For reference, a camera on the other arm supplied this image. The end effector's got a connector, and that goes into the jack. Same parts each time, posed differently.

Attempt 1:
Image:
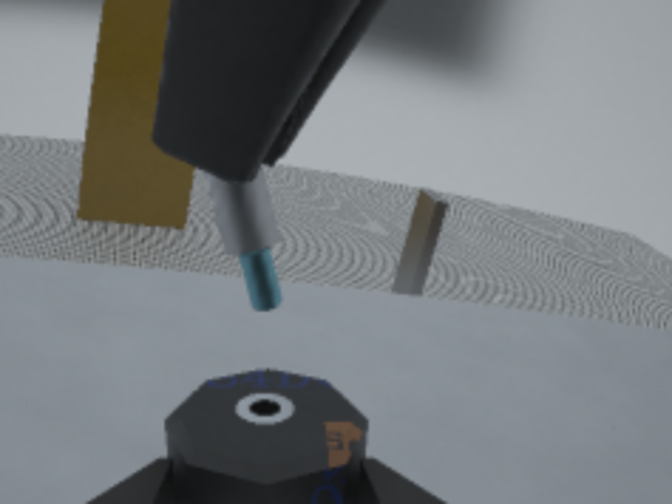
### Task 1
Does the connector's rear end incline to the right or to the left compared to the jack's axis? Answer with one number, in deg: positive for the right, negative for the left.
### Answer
-13.8
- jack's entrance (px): [264, 408]

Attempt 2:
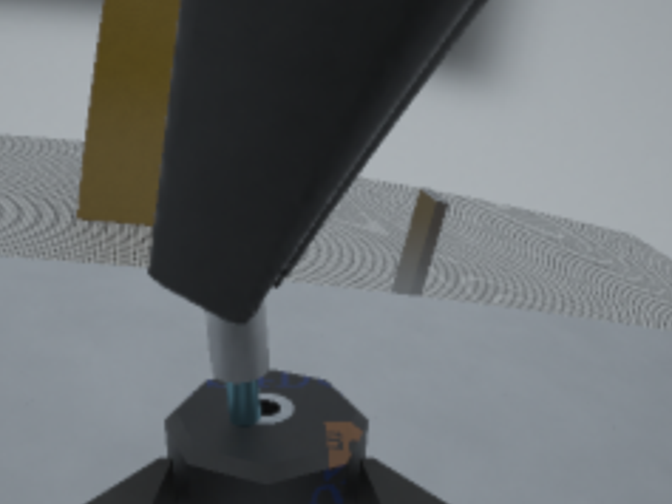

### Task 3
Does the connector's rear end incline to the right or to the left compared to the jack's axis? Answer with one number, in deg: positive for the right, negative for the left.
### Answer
-3.5
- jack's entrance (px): [264, 408]

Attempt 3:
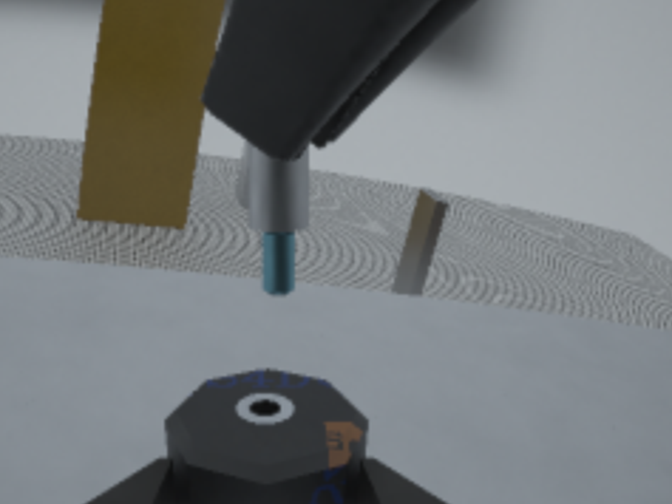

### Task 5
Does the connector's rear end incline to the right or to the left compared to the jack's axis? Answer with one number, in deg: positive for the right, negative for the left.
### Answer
-0.4
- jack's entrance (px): [264, 408]

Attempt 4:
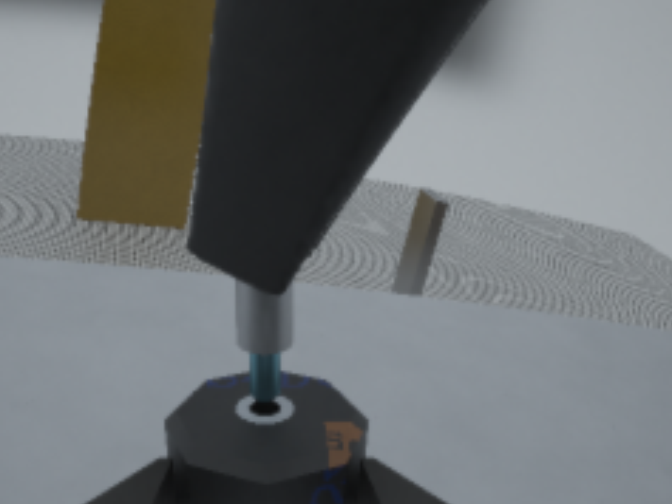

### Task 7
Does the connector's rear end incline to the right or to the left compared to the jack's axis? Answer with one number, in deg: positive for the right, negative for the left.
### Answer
0.0
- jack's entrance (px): [264, 408]

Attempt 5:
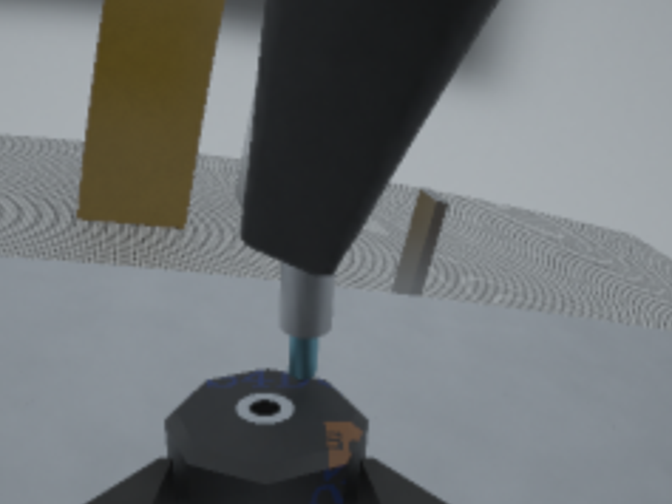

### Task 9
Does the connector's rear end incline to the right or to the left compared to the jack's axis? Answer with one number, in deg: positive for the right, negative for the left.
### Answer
+1.4
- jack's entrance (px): [264, 408]

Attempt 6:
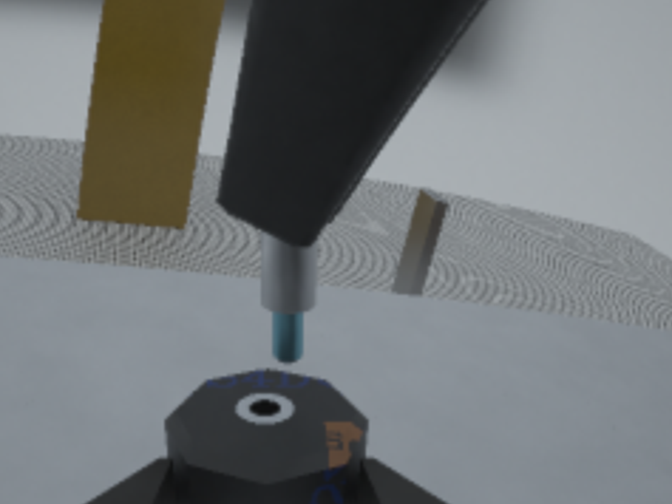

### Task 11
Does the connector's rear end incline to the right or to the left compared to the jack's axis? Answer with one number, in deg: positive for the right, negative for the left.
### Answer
0.0
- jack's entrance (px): [264, 408]

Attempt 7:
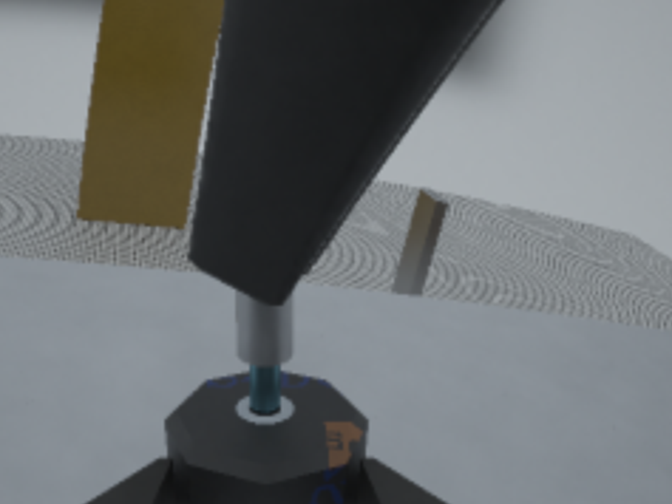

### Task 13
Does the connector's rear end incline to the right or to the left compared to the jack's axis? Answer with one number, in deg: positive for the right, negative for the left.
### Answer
0.0
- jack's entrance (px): [264, 408]
